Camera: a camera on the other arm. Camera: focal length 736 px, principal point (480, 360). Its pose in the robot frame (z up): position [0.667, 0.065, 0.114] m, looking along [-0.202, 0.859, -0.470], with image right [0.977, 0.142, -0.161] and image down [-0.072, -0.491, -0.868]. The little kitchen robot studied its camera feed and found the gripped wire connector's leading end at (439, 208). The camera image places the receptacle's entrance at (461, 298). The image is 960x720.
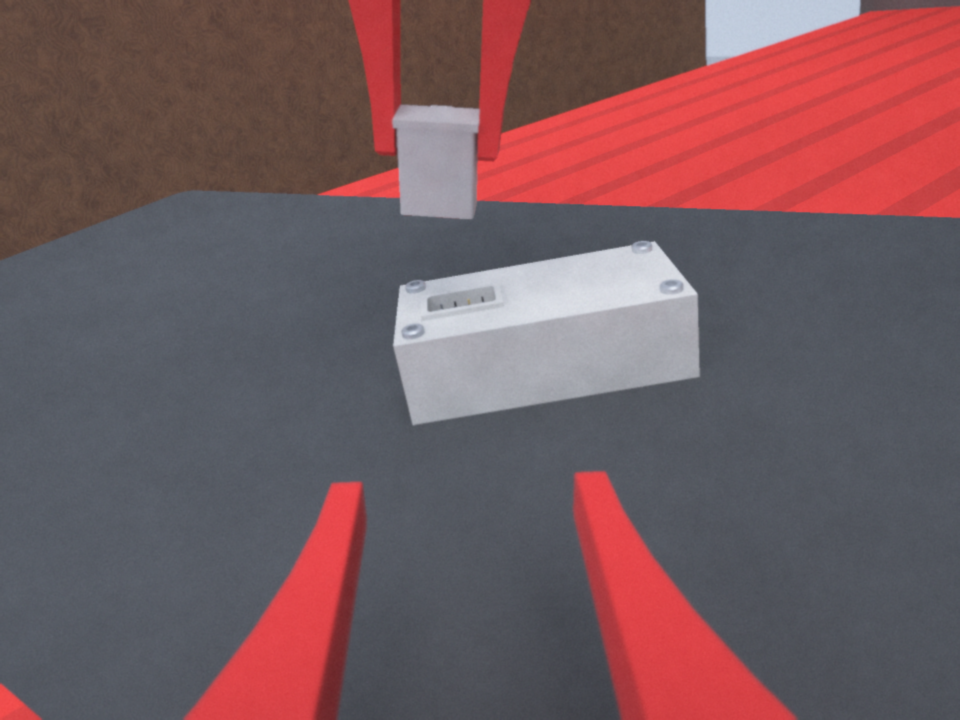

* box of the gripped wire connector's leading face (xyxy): [400, 198, 477, 220]
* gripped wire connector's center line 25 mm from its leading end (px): (438, 118)
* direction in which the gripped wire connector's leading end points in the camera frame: [-0.02, 0.80, 0.61]
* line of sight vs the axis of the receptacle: 67 deg

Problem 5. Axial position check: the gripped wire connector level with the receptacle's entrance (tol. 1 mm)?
no
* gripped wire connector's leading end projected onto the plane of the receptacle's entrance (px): (458, 305)
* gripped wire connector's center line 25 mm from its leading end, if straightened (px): (421, 115)

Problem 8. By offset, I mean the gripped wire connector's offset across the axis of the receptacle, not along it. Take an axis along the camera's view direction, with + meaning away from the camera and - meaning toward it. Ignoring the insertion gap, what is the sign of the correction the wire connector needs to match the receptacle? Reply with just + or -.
+

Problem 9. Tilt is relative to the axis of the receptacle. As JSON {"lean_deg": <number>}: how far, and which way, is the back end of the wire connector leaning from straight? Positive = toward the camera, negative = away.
{"lean_deg": 10}

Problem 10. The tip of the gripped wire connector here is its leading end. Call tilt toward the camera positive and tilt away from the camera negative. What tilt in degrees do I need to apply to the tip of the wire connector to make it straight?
+10°

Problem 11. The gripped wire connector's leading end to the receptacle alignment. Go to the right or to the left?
right

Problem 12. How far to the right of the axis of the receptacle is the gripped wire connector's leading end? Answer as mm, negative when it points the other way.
-1.2

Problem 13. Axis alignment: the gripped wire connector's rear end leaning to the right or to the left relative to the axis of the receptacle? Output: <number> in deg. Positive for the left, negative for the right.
-10

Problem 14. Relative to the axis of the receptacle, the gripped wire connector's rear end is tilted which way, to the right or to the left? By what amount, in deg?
right, 10 deg

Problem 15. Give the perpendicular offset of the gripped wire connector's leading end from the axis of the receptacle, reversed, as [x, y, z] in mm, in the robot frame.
[0.0, 5.0, 0.0]

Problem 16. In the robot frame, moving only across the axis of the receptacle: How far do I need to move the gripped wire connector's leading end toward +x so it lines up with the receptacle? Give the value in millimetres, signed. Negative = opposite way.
0.0

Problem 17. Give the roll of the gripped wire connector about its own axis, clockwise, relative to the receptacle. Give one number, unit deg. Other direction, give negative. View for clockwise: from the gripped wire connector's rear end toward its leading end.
9

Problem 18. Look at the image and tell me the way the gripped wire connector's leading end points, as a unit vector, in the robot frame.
[-0.20, 0.13, -0.97]
